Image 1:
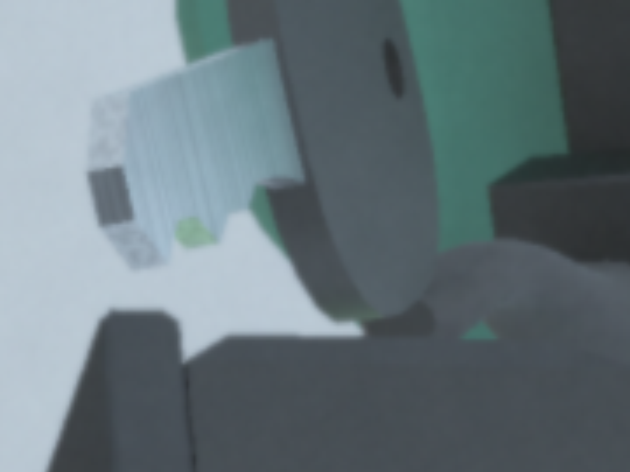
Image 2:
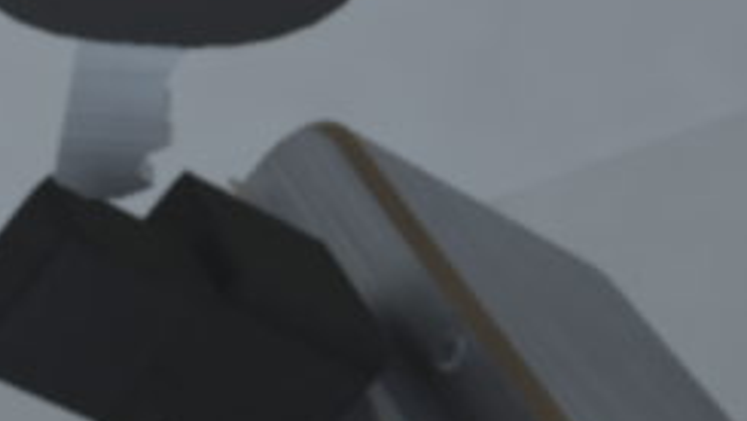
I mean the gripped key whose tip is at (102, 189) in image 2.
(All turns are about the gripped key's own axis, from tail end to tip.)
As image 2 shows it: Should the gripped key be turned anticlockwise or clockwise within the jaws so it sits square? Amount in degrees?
5 deg anticlockwise
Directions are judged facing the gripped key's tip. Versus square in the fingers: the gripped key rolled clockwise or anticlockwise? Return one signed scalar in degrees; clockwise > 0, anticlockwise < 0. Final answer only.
-5
